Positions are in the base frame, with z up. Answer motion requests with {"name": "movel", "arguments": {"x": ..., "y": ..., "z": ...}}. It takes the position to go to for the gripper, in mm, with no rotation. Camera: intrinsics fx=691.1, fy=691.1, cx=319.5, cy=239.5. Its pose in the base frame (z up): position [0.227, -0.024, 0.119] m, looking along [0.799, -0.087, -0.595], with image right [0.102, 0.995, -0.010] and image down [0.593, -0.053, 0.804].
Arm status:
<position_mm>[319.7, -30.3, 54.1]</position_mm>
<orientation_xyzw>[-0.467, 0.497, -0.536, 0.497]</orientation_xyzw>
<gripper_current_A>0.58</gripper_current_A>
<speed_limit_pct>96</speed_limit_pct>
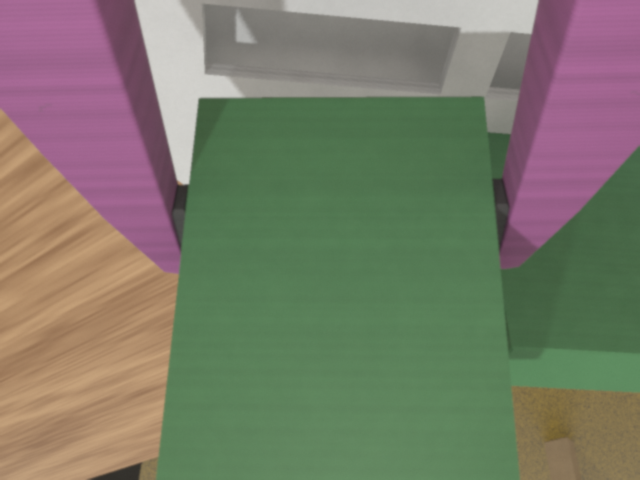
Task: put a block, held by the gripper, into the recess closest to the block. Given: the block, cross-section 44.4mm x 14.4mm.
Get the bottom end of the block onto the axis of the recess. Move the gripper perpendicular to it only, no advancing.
{"name": "movel", "arguments": {"x": 320.7, "y": -32.4, "z": 54.1}}
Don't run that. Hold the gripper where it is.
{"name": "movel", "arguments": {"x": 319.7, "y": -30.3, "z": 54.1}}
